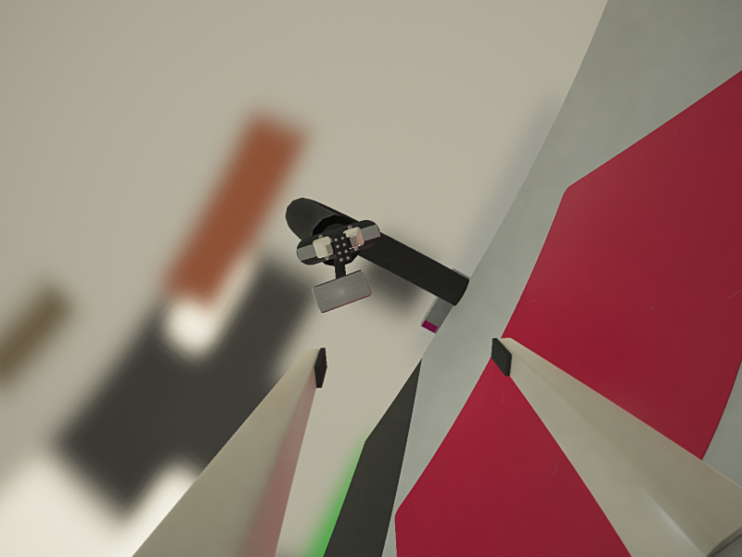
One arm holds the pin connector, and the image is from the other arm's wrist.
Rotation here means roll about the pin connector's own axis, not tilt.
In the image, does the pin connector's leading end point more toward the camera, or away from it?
toward

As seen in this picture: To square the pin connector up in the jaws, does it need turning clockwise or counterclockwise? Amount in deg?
counterclockwise, 2°

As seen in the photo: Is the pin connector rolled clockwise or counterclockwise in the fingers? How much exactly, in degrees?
clockwise, 2°
